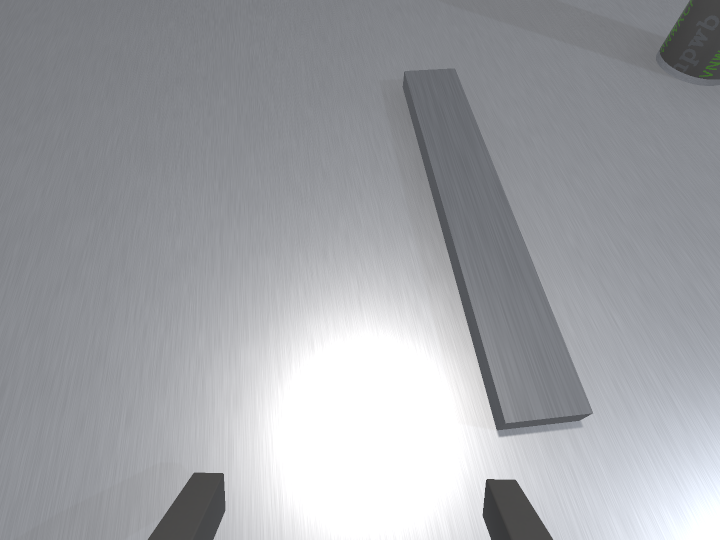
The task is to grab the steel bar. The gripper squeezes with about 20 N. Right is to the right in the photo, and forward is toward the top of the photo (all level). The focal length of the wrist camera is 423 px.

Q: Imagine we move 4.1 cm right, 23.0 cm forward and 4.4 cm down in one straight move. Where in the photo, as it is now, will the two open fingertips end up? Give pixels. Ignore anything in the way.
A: [372, 83] and [471, 86]

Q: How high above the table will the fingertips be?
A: 2.4 cm

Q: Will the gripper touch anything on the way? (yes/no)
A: no

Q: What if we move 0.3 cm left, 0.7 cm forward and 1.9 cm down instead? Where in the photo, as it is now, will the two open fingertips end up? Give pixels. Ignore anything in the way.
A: [235, 471] and [452, 476]

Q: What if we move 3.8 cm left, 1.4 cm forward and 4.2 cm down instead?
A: [150, 459] and [333, 463]

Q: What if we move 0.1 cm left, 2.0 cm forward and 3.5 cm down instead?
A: [259, 435] and [444, 439]

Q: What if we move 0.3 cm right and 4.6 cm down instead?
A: [269, 506] and [457, 510]

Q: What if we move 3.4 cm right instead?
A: [368, 492] and [626, 498]

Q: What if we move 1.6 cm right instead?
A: [290, 492] and [549, 498]

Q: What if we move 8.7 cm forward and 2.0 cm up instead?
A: [256, 170] and [456, 175]
